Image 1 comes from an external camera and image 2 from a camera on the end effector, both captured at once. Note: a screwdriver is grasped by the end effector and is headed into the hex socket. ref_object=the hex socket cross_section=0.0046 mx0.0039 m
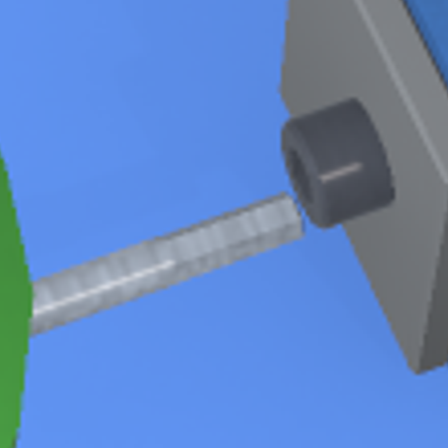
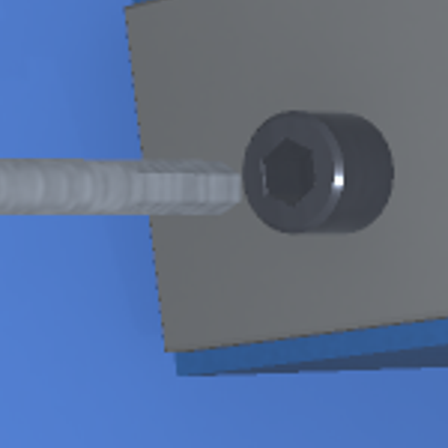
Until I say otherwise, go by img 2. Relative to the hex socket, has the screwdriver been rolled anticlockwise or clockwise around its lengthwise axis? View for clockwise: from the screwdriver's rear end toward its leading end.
clockwise
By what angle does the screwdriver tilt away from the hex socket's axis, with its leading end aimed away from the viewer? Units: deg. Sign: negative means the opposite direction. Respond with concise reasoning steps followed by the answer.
If it were straight, the screwdriver would be seen about 40° from end-on
It's seen about 40° from end-on
Its rear end leans 40 - 40 = 0°
Answer: 0
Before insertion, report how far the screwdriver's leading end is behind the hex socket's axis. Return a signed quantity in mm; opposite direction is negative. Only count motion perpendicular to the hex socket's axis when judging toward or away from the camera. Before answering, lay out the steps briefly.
Img 2: leading end at [223, 187], hex socket at [288, 172]
Img 1: leading end at [296, 213], hex socket at [300, 176]
Let g be the gap along the axis, d the offset away from img 2's camera, and s the offset downward in img 2
s ≈ 1.1 mm
In img 2 it looks 4.1 mm out along the axis: 0.63 g + 0.78 d = 4.1
In img 1 it looks 1.2 mm out along the axis: 0.98 g + 0.21 d - 0.05 s = 1.2
Solving: g = 0.2 mm, d = 5.1 mm
Answer: 5.1
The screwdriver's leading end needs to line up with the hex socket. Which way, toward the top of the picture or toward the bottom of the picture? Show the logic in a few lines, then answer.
Leading end at [223, 187], hex socket at [288, 172]
Gap along the axis ≈ 0.2 mm
Pushed straight in, it lands at [224, 187]
Its miss has a component of 16.4 px toward the bottom of the picture
Scale that way ≈ 14.93 px/mm
Offset = 16.4 / 14.93 = 1.1 mm
Answer: up
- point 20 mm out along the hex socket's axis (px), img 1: [36, 270]
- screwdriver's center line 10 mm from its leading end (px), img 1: [167, 260]
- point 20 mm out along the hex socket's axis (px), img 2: [73, 168]
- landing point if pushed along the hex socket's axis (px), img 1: [298, 212]
